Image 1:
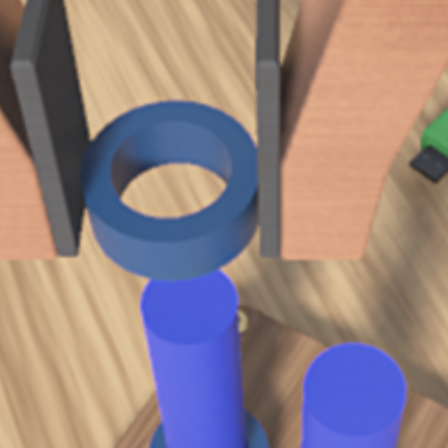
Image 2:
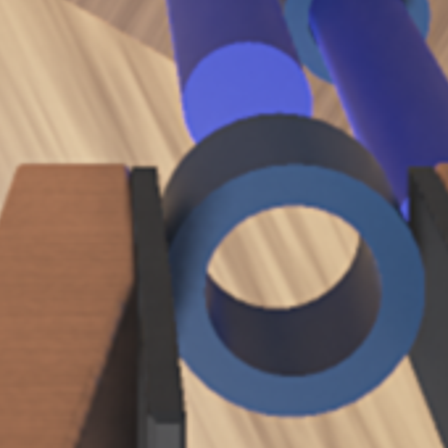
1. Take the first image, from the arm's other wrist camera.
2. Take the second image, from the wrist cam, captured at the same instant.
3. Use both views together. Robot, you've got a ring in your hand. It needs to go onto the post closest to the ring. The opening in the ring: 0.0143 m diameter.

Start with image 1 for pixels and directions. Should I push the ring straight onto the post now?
Yes. It's lined up and straight, so guide it straight on.
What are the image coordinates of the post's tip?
(189,302)
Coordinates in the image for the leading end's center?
(176,209)
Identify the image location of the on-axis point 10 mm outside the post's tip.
(184,262)
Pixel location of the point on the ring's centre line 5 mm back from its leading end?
(172,185)
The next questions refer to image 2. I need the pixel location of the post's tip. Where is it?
(247,106)
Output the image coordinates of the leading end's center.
(277,228)
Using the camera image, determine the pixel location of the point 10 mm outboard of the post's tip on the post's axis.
(260,158)
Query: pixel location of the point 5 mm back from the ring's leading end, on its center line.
(286,265)
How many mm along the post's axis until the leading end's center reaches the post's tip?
21.7 mm
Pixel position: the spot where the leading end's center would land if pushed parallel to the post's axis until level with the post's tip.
(245,103)
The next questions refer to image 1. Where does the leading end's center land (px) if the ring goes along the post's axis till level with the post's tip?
(187,300)
